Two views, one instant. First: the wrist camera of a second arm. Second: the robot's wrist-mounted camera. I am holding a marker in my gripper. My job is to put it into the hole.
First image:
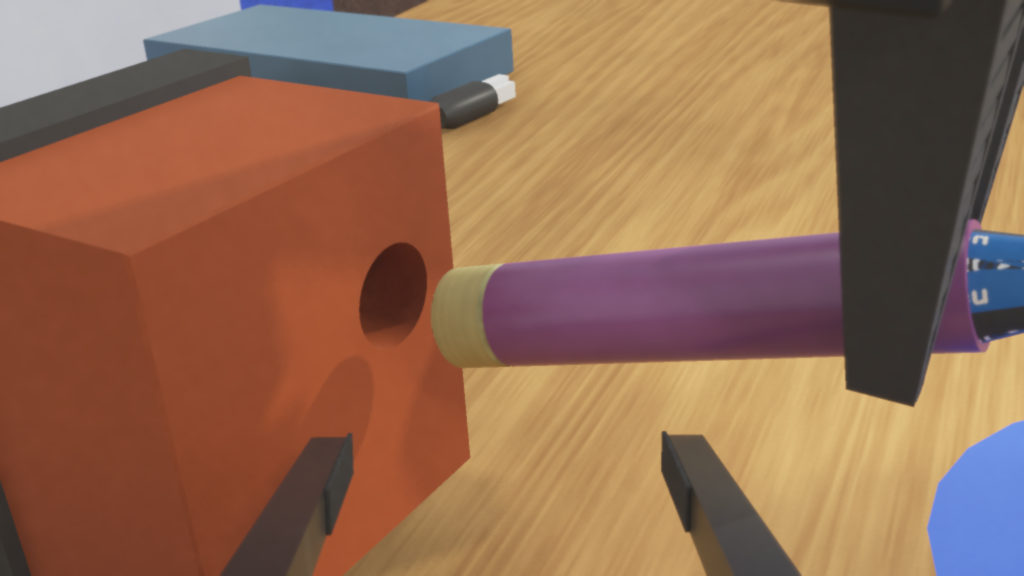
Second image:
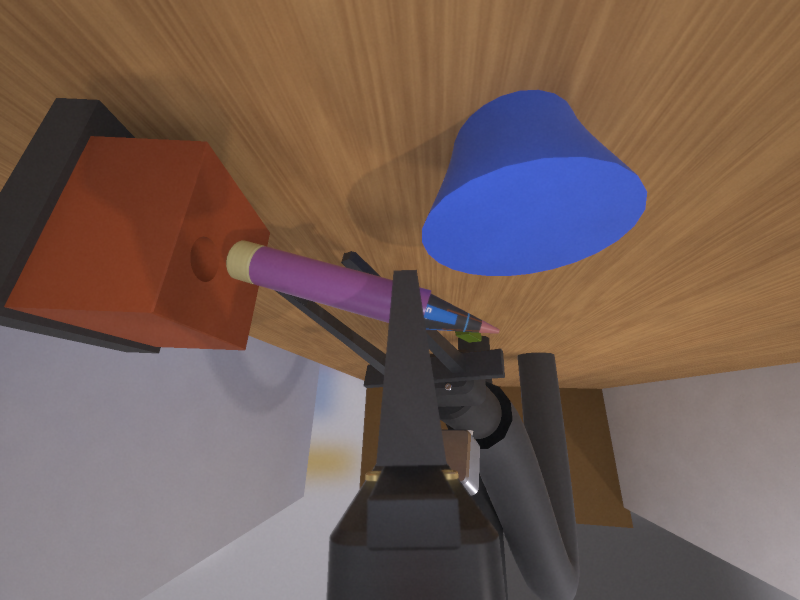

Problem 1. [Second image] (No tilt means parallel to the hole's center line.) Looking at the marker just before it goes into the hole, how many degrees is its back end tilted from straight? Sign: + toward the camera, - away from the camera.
+9.6°

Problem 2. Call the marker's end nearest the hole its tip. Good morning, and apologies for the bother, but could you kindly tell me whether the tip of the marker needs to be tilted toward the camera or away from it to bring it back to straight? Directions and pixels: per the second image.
Toward

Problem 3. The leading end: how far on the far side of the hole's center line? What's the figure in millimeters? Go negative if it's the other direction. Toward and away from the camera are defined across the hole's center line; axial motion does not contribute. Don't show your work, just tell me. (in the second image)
0.8

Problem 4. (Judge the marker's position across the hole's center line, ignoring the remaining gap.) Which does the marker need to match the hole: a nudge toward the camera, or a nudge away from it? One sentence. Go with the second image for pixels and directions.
It needs a nudge toward the camera.

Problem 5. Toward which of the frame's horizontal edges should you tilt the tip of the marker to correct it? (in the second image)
Toward the bottom edge

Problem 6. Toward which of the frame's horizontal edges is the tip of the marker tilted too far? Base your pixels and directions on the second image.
Toward the top edge
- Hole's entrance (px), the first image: (394, 296)
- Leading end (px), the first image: (457, 318)
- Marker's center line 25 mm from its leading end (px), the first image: (593, 309)
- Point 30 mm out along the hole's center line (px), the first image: (550, 335)
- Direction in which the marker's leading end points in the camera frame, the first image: [-0.83, 0.06, 0.55]
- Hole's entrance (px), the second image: (205, 259)
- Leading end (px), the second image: (238, 259)
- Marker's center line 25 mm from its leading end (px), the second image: (295, 275)
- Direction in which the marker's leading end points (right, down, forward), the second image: [-0.96, -0.26, 0.13]
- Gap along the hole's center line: 13.0 mm
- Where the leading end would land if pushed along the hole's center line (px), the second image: (206, 258)
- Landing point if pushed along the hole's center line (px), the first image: (393, 301)

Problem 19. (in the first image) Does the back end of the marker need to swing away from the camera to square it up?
Yes

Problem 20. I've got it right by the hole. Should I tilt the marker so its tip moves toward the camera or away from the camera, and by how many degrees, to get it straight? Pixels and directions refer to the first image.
Tip toward the camera, 5.6°
